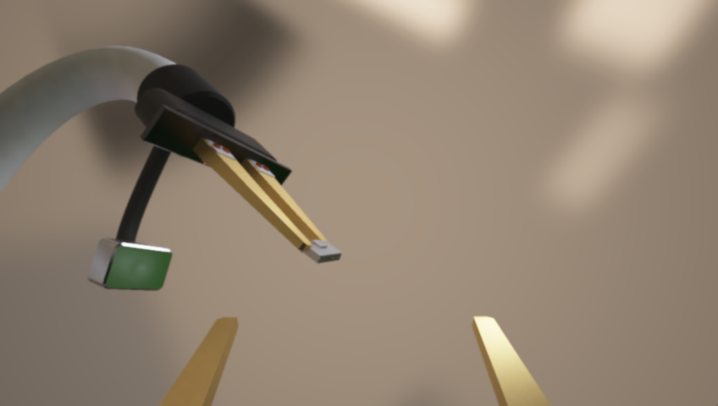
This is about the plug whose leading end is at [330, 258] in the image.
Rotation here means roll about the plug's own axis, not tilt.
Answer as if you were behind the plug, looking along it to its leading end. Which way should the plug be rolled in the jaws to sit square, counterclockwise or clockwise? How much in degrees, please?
17° counterclockwise
